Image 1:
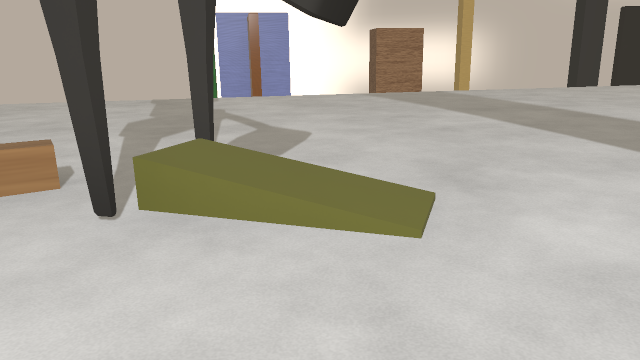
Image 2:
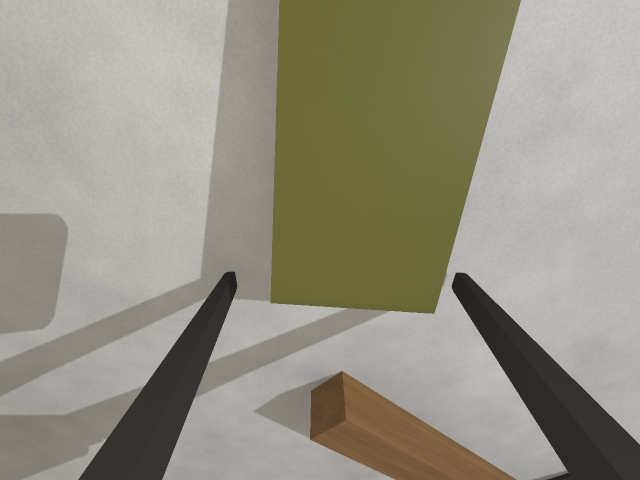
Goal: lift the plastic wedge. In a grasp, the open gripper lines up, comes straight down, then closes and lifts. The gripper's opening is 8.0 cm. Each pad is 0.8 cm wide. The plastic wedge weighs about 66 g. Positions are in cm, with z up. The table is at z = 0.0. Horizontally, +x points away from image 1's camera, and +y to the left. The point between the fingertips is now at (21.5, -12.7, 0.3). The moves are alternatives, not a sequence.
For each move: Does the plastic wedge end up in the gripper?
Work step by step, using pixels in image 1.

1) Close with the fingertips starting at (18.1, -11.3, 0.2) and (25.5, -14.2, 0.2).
Open fingertips: (102, 211) and (216, 168)
Their height above the table: 0.2 cm
Way in: clear.
The fingers overlap it by 2.0 cm from their tips.
They meet a corner or a slope.
That's too steep for friction to hold.
Answer: No

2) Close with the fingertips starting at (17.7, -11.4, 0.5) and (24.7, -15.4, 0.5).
Open fingertips: (101, 207) and (234, 166)
Their height above the table: 0.5 cm
Way in: clear.
The fingers overlap it by 1.7 cm from their tips.
Width at the pads: 4.9 cm
Once gripped, the pads press on it about 5° from head-on.
Weight: about 66 g
Center of mass: (257, 184), 4.1 cm horizontally from the middle of where it's gripped
The pads can hold that.
Answer: Yes

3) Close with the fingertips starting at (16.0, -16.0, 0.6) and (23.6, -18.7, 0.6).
Open fingertips: (207, 219) and (295, 169)
Their height above the table: 0.6 cm
Way in: clear.
The fingers overlap it by 1.0 cm from their tips.
Width at the pads: 4.8 cm
Once gripped, the pads press on it head-on.
Weight: about 66 g
Center of mass: (257, 184), 0.1 cm horizontally from the middle of where it's gripped
The pads can hold that.
Answer: Yes
